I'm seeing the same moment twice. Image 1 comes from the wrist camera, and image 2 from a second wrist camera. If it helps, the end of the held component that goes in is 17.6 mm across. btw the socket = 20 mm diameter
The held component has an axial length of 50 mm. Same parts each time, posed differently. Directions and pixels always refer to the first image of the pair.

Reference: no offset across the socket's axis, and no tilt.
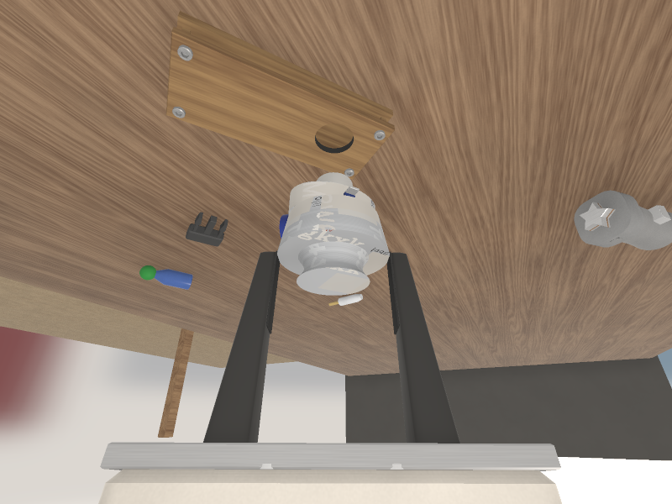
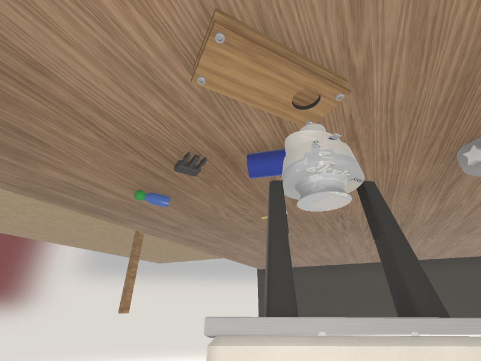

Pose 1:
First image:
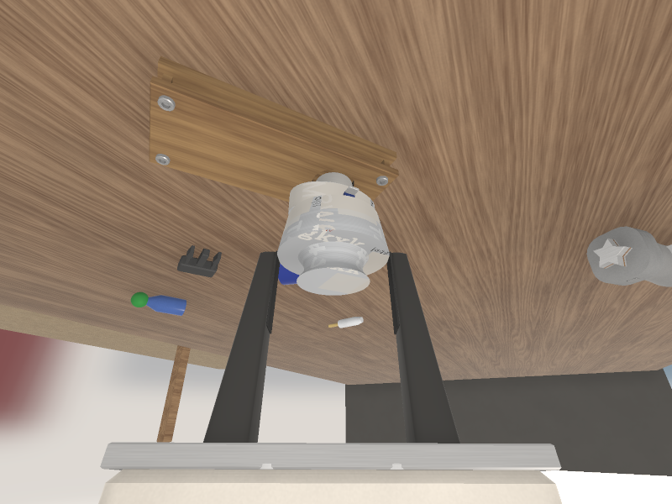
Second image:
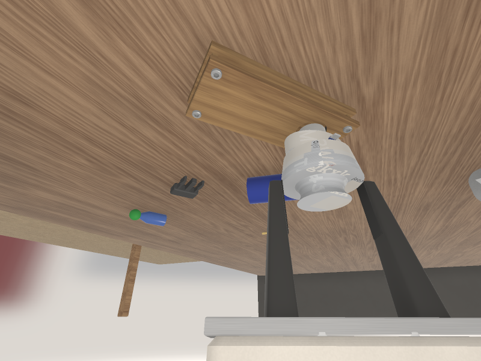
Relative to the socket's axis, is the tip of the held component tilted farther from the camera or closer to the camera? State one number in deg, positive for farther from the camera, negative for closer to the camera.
0

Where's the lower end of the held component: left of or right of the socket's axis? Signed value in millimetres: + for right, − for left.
0.3

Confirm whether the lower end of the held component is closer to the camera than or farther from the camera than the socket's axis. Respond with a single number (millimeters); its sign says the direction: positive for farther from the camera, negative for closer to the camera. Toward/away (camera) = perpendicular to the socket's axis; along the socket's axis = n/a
-0.1

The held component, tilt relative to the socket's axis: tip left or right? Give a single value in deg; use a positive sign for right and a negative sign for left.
0

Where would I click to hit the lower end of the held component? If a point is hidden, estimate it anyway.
(333, 184)

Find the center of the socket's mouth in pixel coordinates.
(333, 184)

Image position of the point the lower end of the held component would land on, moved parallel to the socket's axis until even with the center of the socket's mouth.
(333, 183)

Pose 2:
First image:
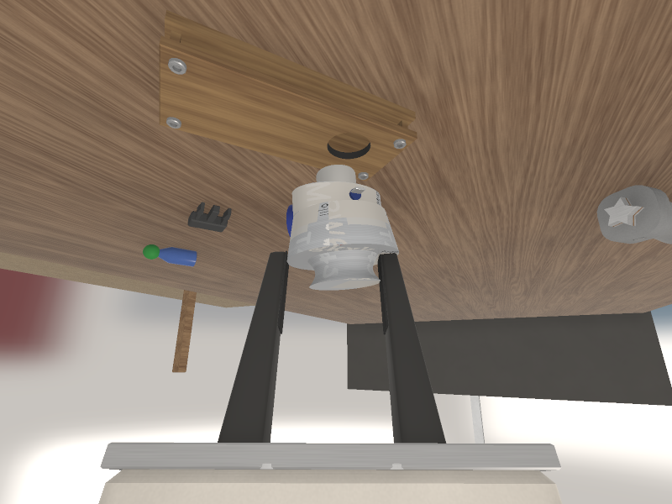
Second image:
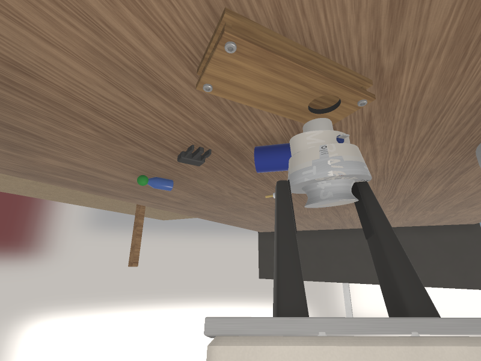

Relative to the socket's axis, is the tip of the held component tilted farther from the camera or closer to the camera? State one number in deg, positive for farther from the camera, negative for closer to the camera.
-3

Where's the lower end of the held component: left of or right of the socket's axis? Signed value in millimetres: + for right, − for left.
-6.0

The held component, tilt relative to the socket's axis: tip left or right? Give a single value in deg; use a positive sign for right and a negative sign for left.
-5

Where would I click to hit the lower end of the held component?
(335, 174)

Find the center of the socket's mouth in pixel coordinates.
(348, 146)

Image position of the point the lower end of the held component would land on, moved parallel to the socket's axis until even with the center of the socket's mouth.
(335, 146)

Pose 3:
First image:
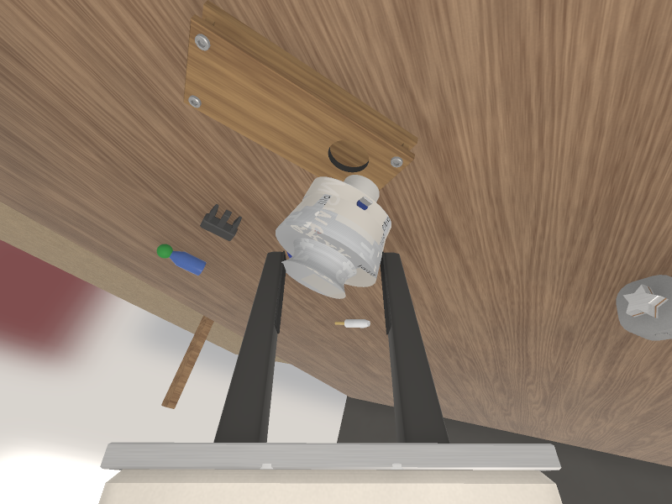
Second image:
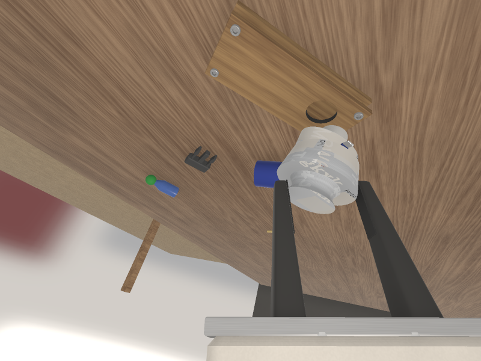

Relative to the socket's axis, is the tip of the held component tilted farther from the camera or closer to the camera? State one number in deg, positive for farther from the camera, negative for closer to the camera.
-7

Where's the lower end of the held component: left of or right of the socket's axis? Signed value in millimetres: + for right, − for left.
10.4

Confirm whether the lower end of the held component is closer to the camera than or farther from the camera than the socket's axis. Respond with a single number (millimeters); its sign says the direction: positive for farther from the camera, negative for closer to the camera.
1.5

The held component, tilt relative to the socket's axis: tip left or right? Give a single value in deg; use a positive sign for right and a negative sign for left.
10

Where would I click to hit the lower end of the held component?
(362, 187)

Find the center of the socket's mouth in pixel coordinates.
(348, 157)

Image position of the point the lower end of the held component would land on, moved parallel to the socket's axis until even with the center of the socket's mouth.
(368, 165)
